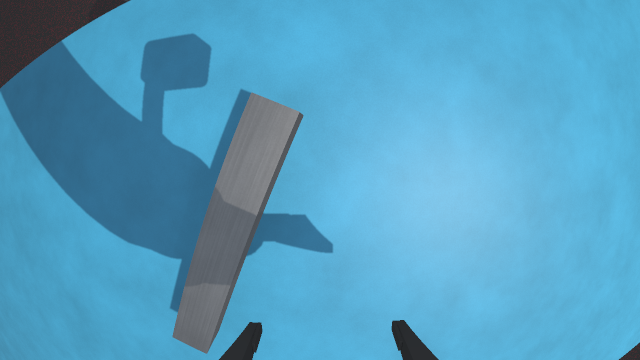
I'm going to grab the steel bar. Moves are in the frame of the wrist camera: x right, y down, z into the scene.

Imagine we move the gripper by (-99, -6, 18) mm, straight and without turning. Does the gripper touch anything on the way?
No
